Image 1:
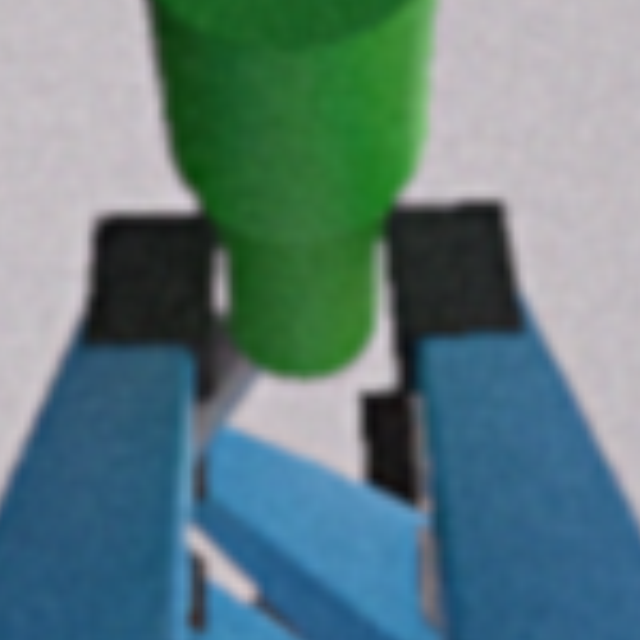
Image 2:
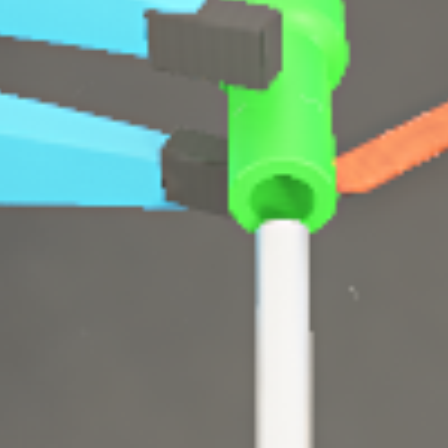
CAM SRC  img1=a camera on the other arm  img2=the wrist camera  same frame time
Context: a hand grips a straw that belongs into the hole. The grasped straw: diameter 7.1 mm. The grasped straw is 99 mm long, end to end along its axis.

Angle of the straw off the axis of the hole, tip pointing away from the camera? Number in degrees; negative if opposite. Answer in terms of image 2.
-20

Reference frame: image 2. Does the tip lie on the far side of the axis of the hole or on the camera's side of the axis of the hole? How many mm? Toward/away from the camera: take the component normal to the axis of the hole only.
Far side, 4.6 mm

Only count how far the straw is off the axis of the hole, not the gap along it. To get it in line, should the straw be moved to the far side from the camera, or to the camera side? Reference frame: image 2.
To the camera side, 4.6 mm.
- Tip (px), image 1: [255, 322]
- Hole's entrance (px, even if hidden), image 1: [303, 314]
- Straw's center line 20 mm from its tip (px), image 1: [198, 404]
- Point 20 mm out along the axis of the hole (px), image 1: [305, 397]
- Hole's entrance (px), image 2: [282, 200]
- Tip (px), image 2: [283, 232]
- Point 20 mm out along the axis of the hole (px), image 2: [285, 305]
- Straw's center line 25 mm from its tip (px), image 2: [283, 404]
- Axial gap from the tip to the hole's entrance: 1.3 mm
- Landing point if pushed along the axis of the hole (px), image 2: [282, 226]
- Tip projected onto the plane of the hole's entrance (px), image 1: [255, 316]

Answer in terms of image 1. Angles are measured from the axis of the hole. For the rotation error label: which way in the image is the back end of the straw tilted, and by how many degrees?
Left, 20°

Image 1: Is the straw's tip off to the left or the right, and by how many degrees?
The right, 20°
